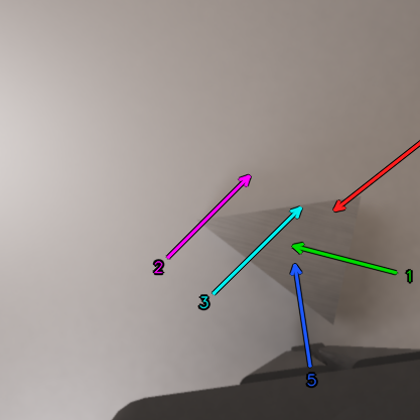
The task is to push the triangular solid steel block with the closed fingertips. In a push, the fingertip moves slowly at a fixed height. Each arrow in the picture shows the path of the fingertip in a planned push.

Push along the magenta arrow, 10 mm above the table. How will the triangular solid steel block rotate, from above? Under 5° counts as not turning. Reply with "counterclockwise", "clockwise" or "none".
clockwise
